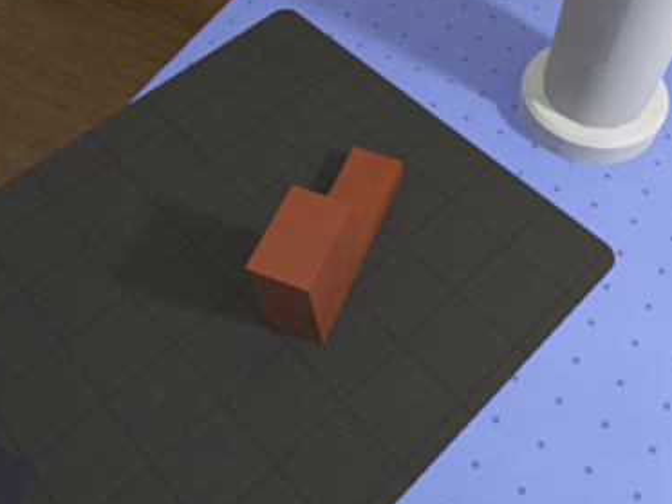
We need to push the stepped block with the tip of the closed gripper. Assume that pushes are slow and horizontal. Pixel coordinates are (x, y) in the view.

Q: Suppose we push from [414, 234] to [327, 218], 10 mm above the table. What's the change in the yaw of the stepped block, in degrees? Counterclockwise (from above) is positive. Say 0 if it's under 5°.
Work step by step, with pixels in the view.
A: In the view, it goes mostly left.
The center of mass is at [320, 251]. Projected to the push's height, it's at [324, 266].
The push's line passes above the center of mass.
Pushing left, above the center of mass, turns it counterclockwise.
Answer: 30
